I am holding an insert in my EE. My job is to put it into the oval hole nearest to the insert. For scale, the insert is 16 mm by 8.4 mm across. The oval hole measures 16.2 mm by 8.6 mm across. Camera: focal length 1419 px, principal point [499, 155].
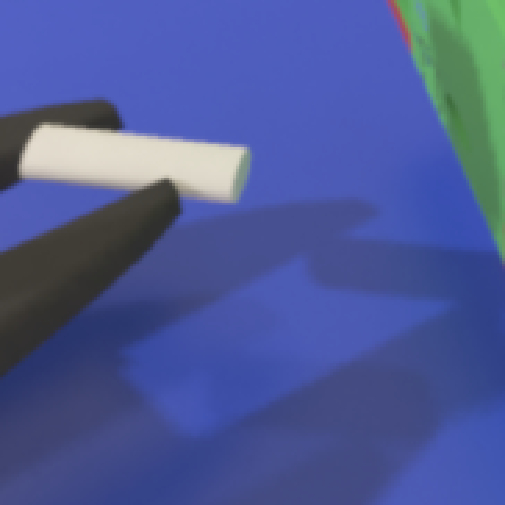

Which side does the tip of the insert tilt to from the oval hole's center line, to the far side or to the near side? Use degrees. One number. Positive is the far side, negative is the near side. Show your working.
If it were straight, the insert would be seen about 88° from end-on
It's seen about 104° from end-on
Its rear end leans 104 - 88 = 16° to the far side, so its tip points to the near side
Answer: -16
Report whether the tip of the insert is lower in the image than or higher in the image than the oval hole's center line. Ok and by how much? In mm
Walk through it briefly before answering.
Tip at [241, 175], oval hole at [457, 121]
Gap along the axis ≈ 47.3 mm
Pushed straight in, it lands at [450, 116]
Its miss has a component of 6.5 px toward the top of the picture
Scale that way ≈ 4.57 px/mm
Offset = 6.5 / 4.57 = 1.4 mm
Answer: 1.4 mm higher
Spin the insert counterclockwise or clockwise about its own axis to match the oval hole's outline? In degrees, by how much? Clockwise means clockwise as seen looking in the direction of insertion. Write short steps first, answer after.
Across its tip, its midline runs from [240, 160] to [242, 190]
Matched to the oval hole, that would run from [238, 163] to [243, 187]
So it's rolled about 13° counterclockwise
Answer: 13° clockwise
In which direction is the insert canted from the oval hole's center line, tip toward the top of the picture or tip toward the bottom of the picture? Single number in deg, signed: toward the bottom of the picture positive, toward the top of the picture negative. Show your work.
Tip at [241, 175]
30 mm back along its center line: [104, 159]
If it were straight, that would be at [101, 214]
The difference has a component of 53.0 px toward the top of the picture
At about 4.7 px/mm, that's 53.0 / 4.7 = 11.3 mm
Its rear end leans asin(11.3 / 30) = 22° that way, so its tip points toward the bottom of the picture
Answer: 22
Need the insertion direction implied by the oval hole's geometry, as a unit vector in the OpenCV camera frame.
[0.94, -0.27, 0.21]
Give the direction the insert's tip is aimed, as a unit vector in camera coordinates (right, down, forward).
[0.99, 0.11, -0.06]
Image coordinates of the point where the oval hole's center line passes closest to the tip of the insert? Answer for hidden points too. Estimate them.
[244, 181]
